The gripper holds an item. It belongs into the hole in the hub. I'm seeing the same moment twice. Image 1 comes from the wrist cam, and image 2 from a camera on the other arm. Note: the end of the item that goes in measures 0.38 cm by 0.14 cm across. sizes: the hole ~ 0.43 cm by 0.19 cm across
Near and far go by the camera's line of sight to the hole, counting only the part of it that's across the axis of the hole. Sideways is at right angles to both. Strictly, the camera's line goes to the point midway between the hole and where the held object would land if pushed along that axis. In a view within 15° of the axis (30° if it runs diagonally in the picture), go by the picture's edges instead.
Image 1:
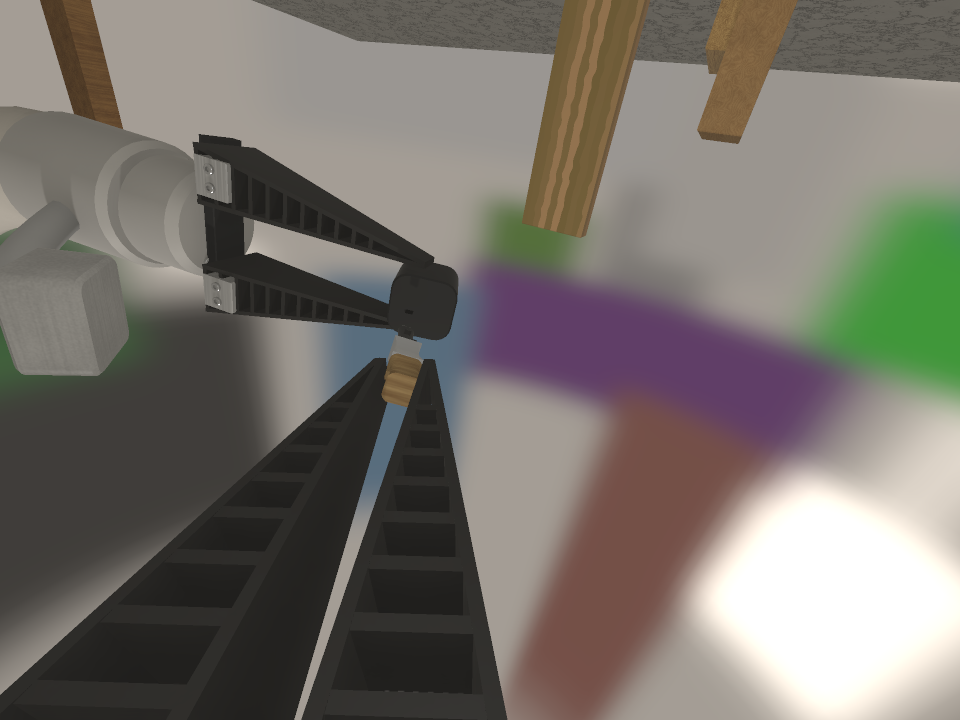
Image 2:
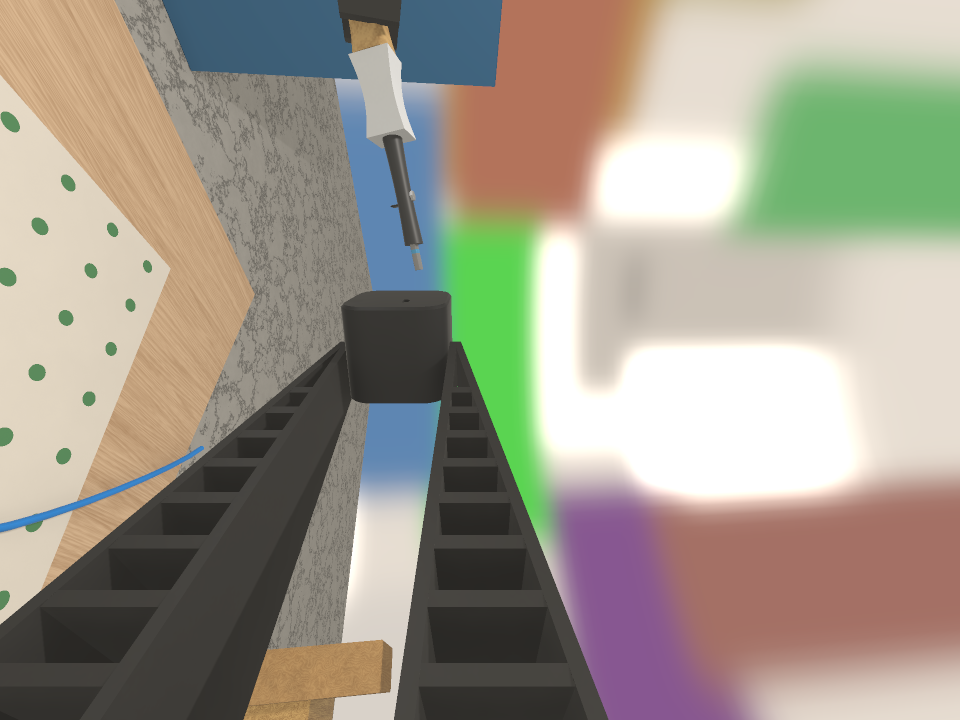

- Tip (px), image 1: (406, 327)
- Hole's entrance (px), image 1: (409, 311)
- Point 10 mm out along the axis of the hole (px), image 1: (406, 320)
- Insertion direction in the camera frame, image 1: [-0.03, -0.48, 0.88]
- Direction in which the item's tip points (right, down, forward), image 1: [-0.16, -0.34, 0.93]
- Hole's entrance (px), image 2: (406, 300)
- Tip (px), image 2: (419, 269)
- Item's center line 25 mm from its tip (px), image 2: (399, 173)
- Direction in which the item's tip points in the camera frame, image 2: [0.17, 0.96, 0.23]
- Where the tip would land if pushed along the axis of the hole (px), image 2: (420, 300)
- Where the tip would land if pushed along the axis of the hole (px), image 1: (408, 320)
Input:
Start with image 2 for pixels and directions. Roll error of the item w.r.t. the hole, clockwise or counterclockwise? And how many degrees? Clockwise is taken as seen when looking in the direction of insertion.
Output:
Unclear from this view: probably between 17° clockwise and 12° counterclockwise. A closer look or another angle would help.
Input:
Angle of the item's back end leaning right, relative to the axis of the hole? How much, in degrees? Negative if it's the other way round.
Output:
-9
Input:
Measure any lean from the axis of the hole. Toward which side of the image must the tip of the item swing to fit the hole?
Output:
Left
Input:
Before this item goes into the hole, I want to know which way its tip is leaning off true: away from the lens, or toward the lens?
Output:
Toward the lens
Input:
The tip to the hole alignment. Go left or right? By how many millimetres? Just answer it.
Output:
4 mm left
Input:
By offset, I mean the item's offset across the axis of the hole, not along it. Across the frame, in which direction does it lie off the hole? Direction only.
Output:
right
